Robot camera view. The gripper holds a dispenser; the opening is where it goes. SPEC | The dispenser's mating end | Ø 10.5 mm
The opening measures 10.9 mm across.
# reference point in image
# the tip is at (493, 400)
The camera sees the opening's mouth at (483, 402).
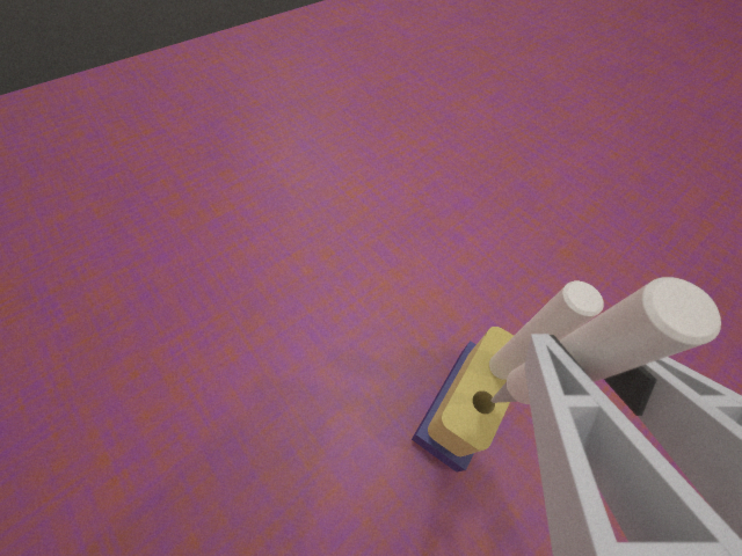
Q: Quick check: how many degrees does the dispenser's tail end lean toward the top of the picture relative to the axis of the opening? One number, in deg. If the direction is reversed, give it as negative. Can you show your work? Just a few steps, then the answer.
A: Tip at (493, 400)
50 mm back along its center line: (537, 379)
If it were straight, that would be at (542, 368)
The difference has a component of 10.4 px toward the bottom of the picture
At about 3.03 px/mm, that's 10.4 / 3.03 = 3.4 mm
Its tail end leans asin(3.4 / 50) = 4° that way, so its tip points toward the top of the picture
Answer: -4

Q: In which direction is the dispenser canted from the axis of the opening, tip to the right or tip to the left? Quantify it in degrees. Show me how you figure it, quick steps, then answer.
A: Tip at (493, 400)
50 mm back along its center line: (537, 379)
If it were straight, that would be at (542, 368)
The difference has a component of 7.0 px to the left
At about 2.9 px/mm, that's 7.0 / 2.9 = 2.4 mm
Its tail end leans asin(2.4 / 50) = 3° that way, so its tip points to the right
Answer: 3° right

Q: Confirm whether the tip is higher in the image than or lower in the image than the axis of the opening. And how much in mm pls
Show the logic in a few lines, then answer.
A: Tip at (493, 400), opening at (483, 402)
Gap along the axis ≈ 6.6 mm
Pushed straight in, it lands at (488, 403)
Its miss has a component of 1.3 px toward the bottom of the picture
Scale that way ≈ 2.18 px/mm
Offset = 1.3 / 2.18 = 0.6 mm
Answer: 0.6 mm lower

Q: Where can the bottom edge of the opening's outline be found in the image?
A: (485, 414)

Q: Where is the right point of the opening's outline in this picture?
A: (494, 402)

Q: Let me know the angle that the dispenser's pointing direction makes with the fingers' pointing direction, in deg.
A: 51

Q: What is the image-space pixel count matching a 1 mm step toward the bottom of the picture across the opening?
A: 2.2

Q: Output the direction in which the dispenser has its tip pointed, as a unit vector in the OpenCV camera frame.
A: [0.00, 0.45, 0.89]

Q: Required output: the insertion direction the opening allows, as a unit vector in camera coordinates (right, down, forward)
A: [-0.05, 0.51, 0.86]
